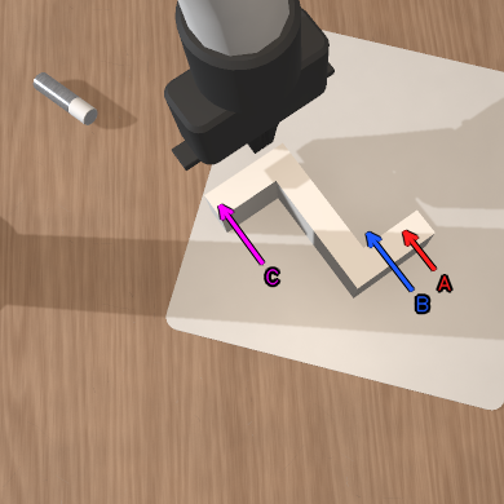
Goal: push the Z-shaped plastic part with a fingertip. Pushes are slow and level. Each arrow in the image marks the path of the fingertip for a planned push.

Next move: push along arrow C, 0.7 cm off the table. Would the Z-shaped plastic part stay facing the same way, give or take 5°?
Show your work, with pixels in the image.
The push goes from [261, 262] to [221, 206].
In the image, it goes mostly up.
The center of mass is at [318, 221]. Projected to the push's height, it's at [318, 226].
The push's line passes left of the center of mass.
Pushing up, left of the center of mass, turns it clockwise.
Answer: No.
